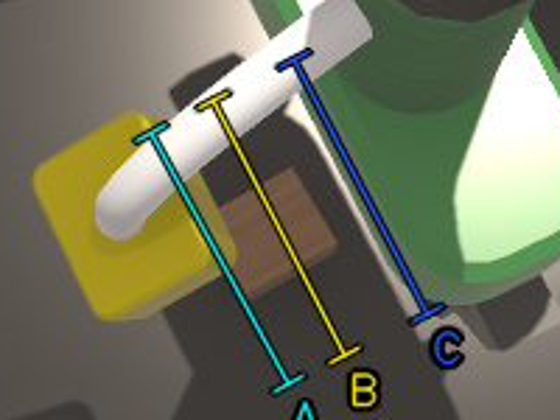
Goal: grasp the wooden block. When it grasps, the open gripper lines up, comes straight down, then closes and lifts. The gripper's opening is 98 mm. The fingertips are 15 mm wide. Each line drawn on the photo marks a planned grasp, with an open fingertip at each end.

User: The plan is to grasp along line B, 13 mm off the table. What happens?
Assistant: It's held firmly, and lifts cleanly.
